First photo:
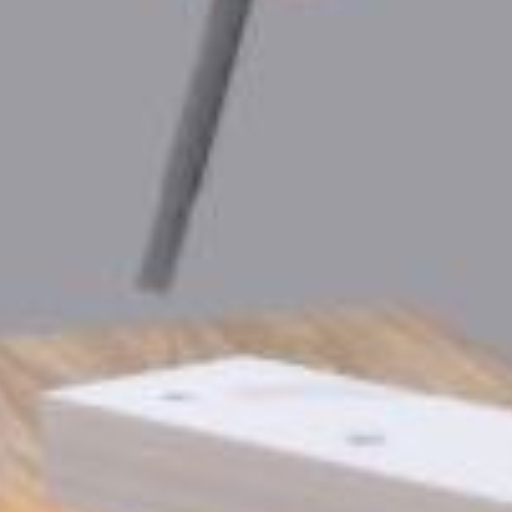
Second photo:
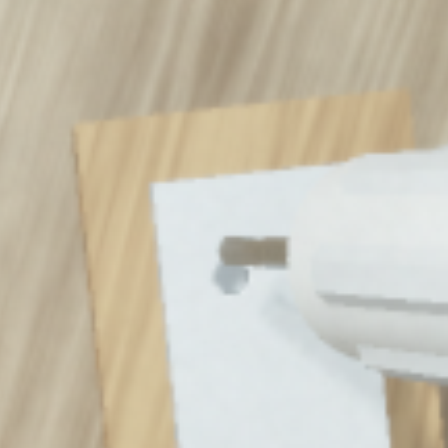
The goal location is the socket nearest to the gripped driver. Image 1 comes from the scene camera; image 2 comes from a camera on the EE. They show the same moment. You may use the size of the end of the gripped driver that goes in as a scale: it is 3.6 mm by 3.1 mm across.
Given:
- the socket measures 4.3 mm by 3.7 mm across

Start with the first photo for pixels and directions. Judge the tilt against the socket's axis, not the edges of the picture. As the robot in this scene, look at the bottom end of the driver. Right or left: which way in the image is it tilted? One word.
left
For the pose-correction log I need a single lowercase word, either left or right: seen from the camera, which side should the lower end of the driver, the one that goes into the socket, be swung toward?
right
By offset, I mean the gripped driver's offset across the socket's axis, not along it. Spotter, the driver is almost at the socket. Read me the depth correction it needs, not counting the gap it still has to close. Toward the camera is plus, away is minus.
+2.7 mm
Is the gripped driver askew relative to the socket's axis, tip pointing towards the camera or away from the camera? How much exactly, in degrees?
Towards, 11 degrees
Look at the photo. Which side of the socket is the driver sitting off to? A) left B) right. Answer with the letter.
A
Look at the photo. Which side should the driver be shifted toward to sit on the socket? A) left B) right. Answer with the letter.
B
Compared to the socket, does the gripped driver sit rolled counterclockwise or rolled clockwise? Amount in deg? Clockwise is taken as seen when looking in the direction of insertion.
Can't tell exactly from this view: probably between 19 degrees clockwise and 13 degrees counterclockwise. I'd look again from closer, or from another side.
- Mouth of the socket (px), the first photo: [182, 396]
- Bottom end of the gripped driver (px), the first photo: [152, 292]
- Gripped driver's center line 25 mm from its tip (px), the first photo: [220, 44]
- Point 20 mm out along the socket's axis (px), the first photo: [176, 192]
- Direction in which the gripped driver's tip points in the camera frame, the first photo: [-0.24, 0.96, -0.16]
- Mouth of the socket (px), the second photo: [232, 278]
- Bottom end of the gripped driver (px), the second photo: [230, 250]
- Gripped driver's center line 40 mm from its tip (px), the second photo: [407, 259]
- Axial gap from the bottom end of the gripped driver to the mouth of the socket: 9.8 mm
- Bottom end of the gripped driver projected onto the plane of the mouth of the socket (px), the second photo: [223, 247]
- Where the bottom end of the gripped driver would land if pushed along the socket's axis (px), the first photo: [154, 392]
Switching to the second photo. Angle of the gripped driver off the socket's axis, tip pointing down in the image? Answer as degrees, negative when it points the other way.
1
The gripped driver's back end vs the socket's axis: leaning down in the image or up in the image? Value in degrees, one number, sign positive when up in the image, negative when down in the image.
1
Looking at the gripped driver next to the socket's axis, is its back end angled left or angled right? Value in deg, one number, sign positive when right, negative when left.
20
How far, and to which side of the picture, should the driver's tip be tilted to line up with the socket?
20° to the right
